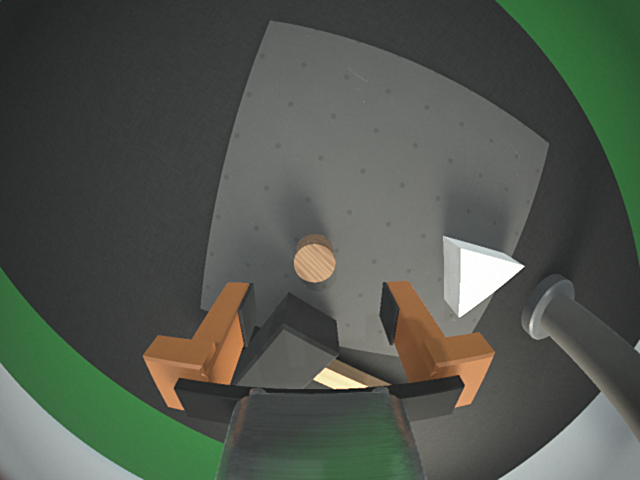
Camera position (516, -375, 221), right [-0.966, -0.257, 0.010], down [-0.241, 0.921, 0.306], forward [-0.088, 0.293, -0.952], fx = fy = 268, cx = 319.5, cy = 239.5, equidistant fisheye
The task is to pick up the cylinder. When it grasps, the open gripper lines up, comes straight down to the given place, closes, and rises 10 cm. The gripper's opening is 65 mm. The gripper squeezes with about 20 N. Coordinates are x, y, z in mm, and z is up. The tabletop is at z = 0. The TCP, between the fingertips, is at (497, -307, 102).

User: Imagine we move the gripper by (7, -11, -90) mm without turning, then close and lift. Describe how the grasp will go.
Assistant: A finger catches its edge, and pushes it aside.

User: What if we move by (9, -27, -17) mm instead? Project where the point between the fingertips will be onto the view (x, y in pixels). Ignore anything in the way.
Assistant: (313, 238)

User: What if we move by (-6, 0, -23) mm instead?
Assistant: (328, 283)

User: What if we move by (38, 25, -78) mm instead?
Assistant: (264, 265)

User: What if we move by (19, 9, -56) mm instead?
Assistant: (288, 265)

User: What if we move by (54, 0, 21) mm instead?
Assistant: (200, 295)

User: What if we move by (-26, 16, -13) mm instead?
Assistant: (354, 321)

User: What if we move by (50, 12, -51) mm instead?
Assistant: (244, 260)

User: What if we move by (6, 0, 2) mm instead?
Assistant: (306, 300)
